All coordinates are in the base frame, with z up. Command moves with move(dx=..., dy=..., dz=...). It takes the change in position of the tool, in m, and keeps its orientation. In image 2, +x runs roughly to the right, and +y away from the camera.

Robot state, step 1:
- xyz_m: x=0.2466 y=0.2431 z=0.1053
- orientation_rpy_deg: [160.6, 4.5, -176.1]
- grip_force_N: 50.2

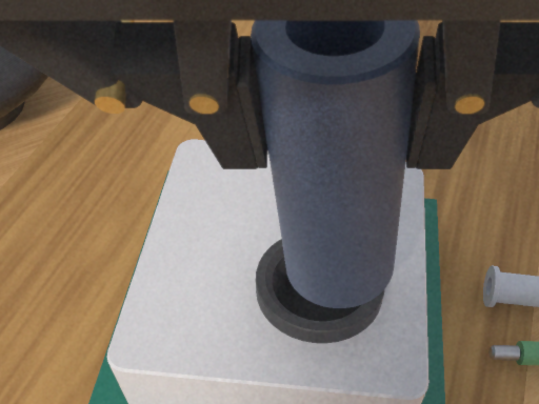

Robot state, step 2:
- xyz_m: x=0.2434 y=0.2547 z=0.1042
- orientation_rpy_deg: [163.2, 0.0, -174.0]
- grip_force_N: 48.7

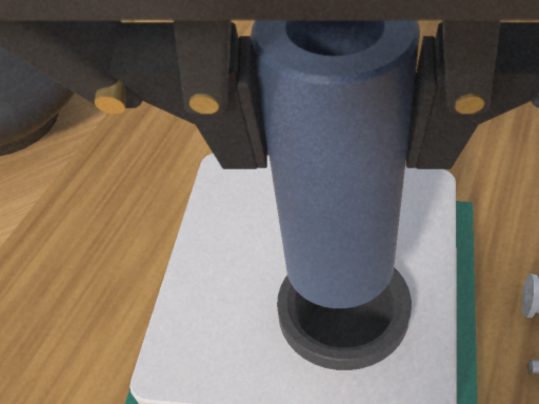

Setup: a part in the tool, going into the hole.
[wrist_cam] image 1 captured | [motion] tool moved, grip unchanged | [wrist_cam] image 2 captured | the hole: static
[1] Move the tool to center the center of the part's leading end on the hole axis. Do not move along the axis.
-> move(dx=0.0013, dy=0.0002, dz=0.0000)
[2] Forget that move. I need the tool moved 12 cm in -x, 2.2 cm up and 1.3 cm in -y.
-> move(dx=-0.1200, dy=-0.0130, dz=0.0220)
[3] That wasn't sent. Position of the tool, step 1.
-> x=0.2466 y=0.2431 z=0.1053
